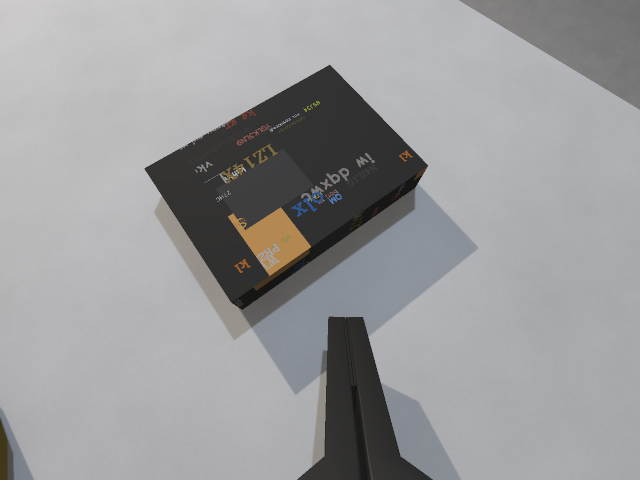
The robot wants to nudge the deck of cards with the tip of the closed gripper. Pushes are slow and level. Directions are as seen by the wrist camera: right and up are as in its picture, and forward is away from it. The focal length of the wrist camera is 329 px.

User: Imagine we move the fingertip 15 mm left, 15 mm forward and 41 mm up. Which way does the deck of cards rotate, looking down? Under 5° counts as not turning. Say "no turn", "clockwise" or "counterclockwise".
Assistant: no turn

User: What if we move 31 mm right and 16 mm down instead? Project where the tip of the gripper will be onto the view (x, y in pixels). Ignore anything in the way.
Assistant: (435, 385)

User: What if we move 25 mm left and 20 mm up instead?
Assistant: (271, 279)

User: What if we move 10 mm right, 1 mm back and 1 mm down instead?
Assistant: (373, 340)
